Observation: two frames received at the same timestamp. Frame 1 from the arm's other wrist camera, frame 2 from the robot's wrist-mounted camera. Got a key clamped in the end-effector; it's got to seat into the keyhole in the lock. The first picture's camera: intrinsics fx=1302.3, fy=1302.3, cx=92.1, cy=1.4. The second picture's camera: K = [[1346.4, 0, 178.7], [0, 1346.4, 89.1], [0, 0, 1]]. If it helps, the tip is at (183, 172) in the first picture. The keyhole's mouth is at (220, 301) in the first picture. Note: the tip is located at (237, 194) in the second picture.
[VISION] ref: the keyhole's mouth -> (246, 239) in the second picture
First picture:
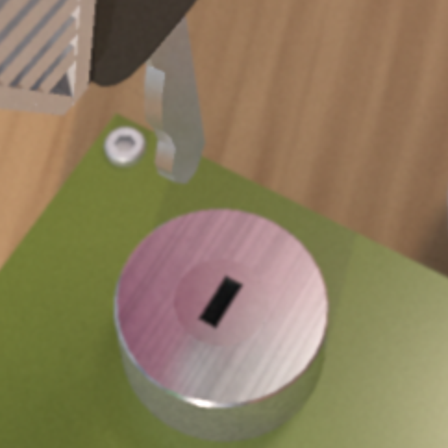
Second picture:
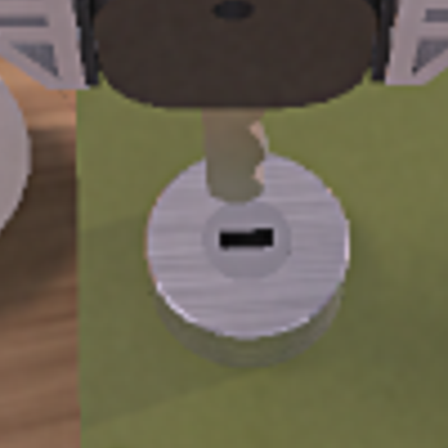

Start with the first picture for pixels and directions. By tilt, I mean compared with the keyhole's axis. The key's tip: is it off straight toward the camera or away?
Toward, by 3.1°.

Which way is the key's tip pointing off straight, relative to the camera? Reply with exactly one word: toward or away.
toward

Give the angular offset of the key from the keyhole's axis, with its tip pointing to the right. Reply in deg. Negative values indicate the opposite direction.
3.6

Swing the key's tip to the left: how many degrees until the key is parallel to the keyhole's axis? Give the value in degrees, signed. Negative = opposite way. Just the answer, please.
3.6

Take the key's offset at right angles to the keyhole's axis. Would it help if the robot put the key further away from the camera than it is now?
No

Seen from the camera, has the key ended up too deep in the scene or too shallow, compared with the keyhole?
Too deep

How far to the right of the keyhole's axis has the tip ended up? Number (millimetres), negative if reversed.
-4.3

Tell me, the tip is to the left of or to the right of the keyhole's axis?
Left

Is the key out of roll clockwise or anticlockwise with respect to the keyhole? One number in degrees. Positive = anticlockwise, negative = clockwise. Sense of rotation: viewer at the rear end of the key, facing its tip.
-3.1

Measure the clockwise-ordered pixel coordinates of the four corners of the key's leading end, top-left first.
(179, 162), (196, 170), (186, 183), (169, 174)

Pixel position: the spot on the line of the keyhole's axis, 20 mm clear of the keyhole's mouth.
(218, 235)

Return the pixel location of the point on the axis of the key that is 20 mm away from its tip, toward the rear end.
(166, 78)

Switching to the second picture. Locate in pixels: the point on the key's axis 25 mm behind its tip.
(235, 112)

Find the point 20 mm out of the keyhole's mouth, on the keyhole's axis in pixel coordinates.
(247, 178)

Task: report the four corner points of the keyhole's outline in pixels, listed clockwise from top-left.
(219, 231), (272, 228), (274, 247), (220, 250)

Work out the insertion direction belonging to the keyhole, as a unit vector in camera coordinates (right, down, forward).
[0.04, 0.52, 0.86]

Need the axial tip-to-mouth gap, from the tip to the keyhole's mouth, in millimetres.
28.1 mm

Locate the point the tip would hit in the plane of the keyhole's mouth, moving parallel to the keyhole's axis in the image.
(237, 278)

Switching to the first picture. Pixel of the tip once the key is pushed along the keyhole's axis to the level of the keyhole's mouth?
(189, 271)

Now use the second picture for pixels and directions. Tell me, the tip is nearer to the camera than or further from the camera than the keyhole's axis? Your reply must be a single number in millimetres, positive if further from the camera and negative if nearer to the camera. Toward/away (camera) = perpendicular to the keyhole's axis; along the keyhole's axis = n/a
-6.4

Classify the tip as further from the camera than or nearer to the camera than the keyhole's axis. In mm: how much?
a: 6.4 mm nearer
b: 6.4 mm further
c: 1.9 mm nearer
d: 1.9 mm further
a
